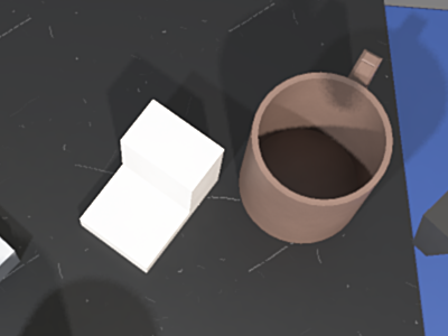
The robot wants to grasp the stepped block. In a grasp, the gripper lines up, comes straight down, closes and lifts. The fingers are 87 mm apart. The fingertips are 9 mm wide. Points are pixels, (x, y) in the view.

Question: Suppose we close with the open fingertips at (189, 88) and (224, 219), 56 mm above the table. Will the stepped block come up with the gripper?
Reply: No
